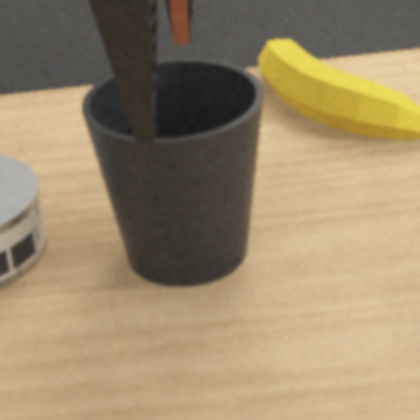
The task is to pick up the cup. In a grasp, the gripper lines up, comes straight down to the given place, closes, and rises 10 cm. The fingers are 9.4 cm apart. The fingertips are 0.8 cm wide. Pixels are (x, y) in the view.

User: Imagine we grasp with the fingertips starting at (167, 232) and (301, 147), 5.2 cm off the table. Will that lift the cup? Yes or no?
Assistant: No
